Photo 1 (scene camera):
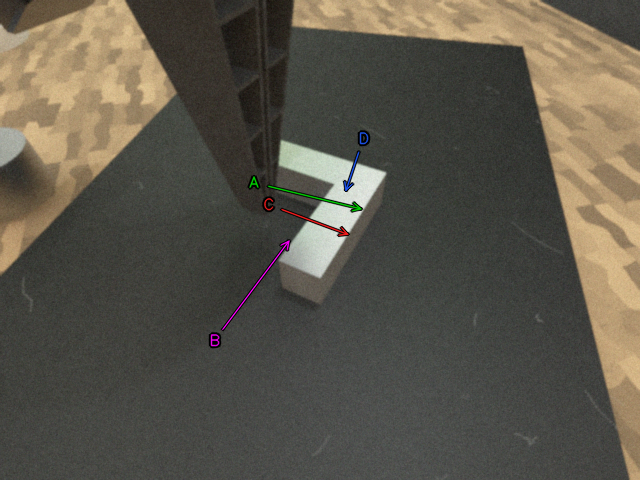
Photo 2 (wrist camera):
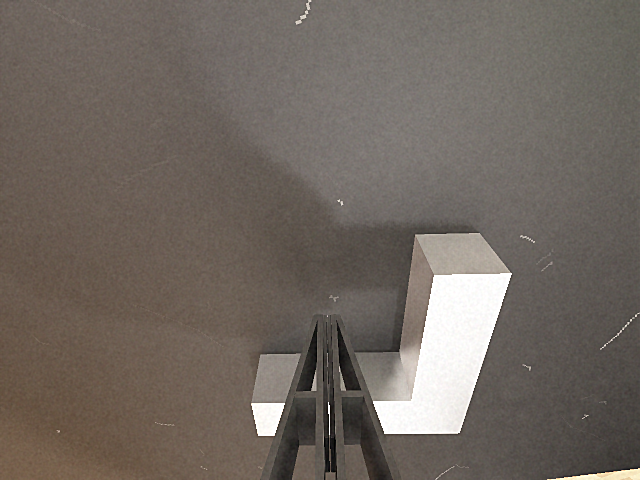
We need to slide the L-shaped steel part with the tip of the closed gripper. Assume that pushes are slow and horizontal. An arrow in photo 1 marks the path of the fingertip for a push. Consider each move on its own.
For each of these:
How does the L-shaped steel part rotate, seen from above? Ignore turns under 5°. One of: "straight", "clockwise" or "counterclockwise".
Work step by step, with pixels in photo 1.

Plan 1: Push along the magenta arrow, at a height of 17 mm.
Center of mass: (320, 202)
Path: (222, 329) to (288, 241)
Looking along the push, its line passes 1 mm right of the center of mass.
That leaves almost no lever to turn it.
Answer: straight

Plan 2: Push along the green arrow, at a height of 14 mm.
Center of mass: (320, 202)
Path: (268, 186) to (360, 208)
Looking along the push, its line passes 1 mm left of the center of mass.
That leaves almost no lever to turn it.
Answer: straight
